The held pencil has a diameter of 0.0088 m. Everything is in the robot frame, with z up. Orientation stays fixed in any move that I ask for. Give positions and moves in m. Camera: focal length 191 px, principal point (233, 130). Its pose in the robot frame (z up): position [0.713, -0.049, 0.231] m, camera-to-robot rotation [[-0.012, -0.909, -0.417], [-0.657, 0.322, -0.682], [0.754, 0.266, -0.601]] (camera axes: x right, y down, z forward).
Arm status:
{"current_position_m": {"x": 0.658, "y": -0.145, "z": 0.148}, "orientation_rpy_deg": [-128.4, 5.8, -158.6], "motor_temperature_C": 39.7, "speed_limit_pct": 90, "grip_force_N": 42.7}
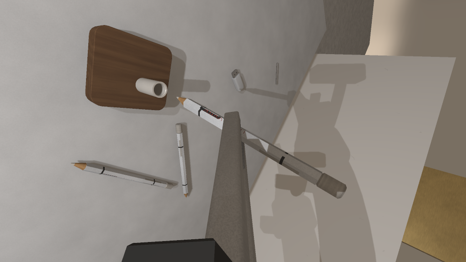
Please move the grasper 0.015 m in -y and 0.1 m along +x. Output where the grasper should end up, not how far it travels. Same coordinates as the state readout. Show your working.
Now at {"x": 0.658, "y": -0.145, "z": 0.148}
Move by {"x": 0.100, "y": -0.015, "z": 0.000}
x: 0.658 + 0.100 = 0.758
y: -0.145 - 0.015 = -0.160
z: 0.148 + 0.000 = 0.148
Answer: {"x": 0.758, "y": -0.160, "z": 0.148}
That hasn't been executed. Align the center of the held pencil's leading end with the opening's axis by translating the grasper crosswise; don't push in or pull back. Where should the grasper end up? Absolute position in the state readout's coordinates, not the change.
{"x": 0.658, "y": -0.151, "z": 0.148}
